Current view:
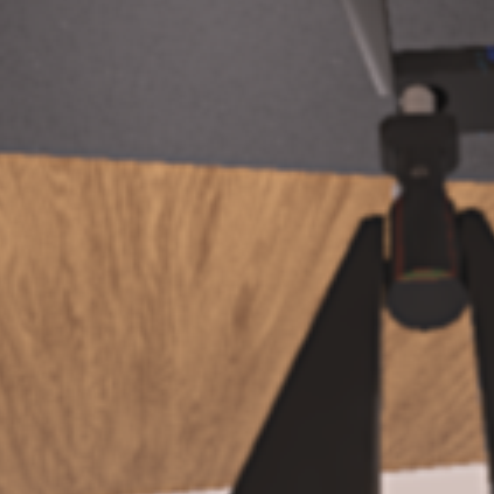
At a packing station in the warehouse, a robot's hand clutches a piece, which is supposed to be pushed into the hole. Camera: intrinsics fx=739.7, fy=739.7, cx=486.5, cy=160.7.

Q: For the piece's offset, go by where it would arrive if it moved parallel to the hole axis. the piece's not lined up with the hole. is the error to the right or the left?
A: to the left
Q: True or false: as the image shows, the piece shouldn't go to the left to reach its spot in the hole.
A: True
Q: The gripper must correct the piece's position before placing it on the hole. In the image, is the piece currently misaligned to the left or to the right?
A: To the left
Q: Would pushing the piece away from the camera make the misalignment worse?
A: No
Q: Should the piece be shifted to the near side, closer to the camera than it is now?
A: No
